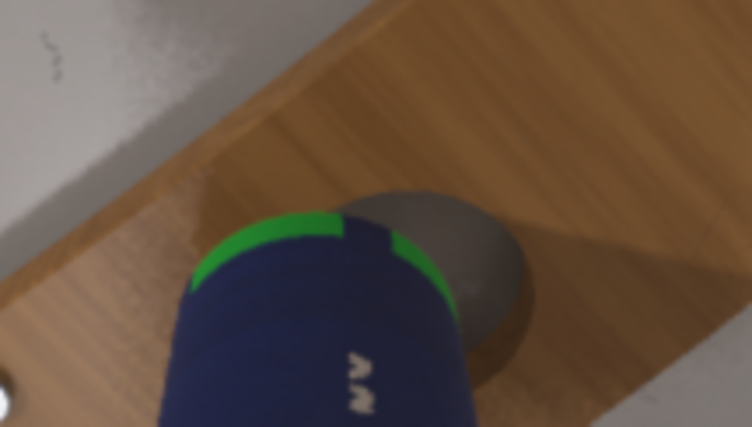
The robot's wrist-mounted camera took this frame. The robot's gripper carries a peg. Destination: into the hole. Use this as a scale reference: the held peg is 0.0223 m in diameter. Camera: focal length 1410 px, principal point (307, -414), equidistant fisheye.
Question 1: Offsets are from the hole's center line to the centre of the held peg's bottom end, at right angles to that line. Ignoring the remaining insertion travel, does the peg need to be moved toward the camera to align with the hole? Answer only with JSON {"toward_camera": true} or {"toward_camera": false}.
{"toward_camera": false}
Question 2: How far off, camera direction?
2.4 mm too close to the camera.
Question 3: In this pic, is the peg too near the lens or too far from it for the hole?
Too near
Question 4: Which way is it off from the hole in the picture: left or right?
Left
